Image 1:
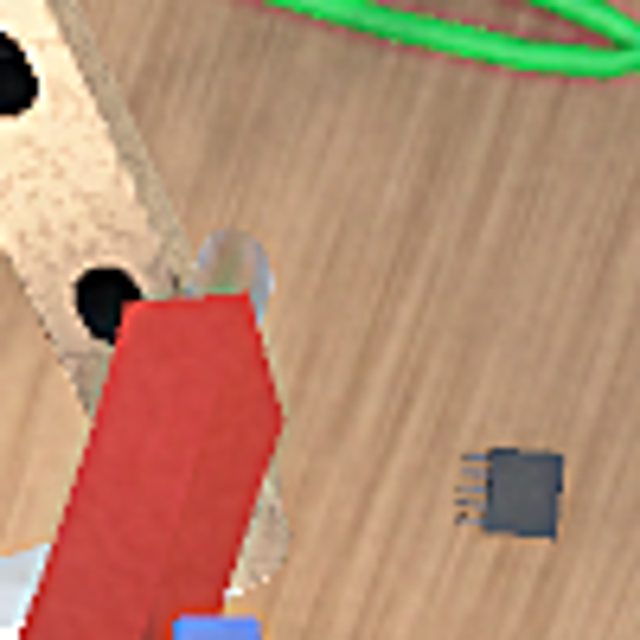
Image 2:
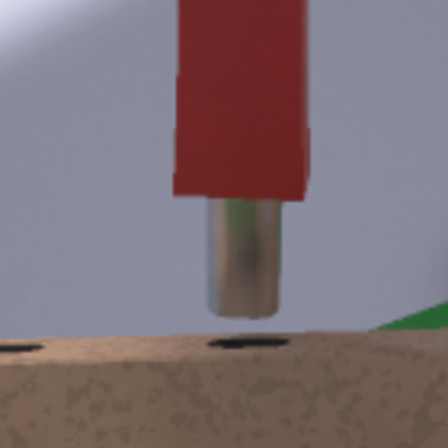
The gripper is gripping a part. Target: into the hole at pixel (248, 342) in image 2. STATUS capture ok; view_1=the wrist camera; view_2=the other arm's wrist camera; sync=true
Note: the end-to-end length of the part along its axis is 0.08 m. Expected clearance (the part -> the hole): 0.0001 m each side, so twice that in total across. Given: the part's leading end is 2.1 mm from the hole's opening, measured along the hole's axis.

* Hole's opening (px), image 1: [110, 305]
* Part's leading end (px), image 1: [237, 264]
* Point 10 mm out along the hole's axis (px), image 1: [113, 355]
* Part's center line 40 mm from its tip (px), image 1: [152, 537]
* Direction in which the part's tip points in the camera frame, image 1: [0.24, -0.69, 0.68]
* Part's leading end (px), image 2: [243, 308]
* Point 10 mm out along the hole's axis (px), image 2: [246, 252]
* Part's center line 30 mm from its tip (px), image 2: [245, 65]
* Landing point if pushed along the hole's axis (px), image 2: [243, 324]
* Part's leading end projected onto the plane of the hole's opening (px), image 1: [235, 254]
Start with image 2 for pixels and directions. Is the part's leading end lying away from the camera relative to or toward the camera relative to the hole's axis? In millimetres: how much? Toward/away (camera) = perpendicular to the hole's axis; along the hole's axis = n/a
Away, 13.7 mm
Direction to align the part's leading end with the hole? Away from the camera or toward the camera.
Toward
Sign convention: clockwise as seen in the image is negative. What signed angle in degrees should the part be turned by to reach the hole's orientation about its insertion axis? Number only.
8
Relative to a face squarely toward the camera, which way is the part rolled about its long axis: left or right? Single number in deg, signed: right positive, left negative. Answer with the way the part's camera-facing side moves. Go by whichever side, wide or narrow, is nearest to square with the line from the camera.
-7
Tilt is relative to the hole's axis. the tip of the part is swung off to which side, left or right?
left
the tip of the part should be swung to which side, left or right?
right
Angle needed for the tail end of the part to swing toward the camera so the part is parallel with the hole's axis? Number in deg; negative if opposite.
-17
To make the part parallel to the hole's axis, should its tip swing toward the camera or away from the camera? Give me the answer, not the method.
Toward
